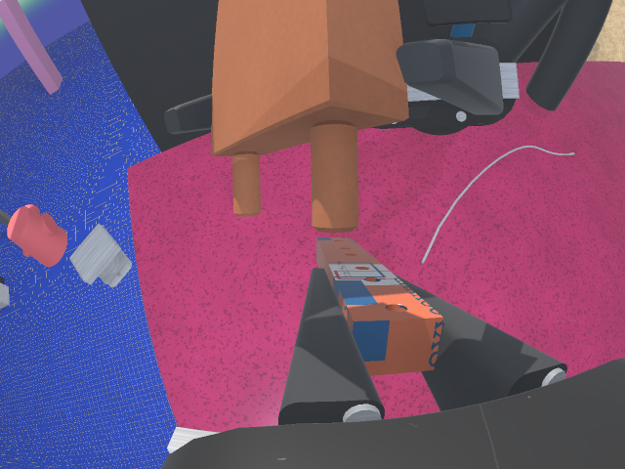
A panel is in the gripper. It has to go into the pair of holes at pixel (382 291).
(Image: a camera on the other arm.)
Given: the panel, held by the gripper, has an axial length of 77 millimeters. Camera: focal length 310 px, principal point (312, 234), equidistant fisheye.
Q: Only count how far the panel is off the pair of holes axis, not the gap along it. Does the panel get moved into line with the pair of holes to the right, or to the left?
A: right
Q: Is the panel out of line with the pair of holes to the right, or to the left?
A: left
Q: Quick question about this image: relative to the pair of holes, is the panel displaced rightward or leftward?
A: It's displaced leftward.
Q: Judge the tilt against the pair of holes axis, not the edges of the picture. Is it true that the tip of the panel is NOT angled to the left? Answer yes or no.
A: yes
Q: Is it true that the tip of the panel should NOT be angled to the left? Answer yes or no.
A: no
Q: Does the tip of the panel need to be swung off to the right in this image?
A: No.
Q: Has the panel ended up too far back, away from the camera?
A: No
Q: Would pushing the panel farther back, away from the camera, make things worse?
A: No
